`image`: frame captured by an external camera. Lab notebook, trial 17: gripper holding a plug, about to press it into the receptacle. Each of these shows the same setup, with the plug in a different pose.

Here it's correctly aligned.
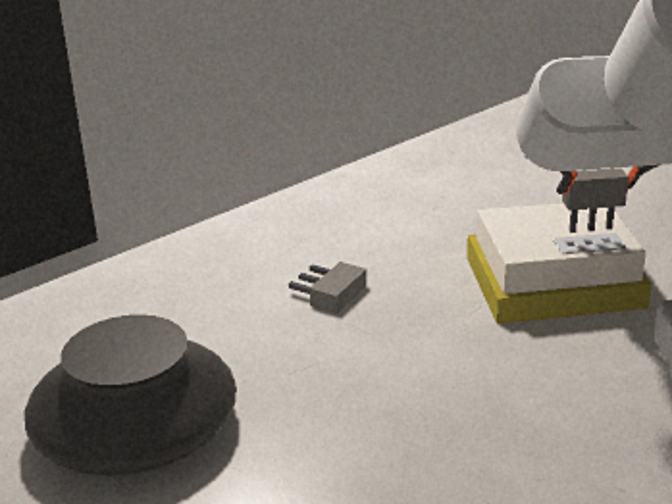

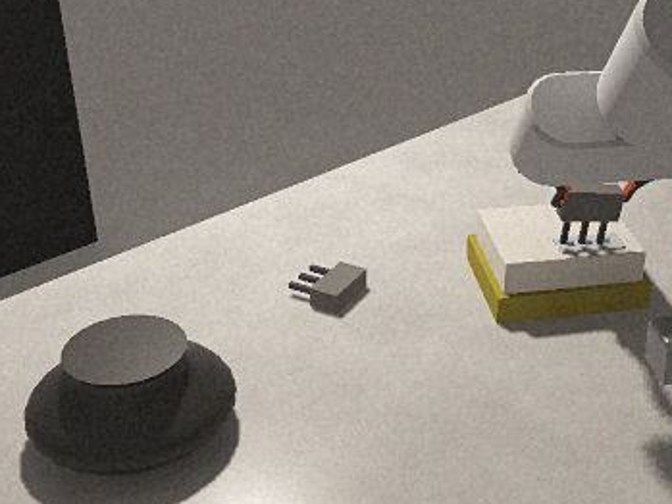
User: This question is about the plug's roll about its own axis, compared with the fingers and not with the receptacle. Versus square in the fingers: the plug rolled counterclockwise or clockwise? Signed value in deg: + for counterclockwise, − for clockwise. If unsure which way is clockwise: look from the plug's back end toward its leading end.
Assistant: 0

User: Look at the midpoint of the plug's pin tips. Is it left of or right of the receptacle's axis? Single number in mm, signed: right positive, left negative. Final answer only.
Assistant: -5.0

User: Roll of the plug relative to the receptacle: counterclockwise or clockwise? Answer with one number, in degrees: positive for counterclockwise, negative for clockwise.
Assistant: -1
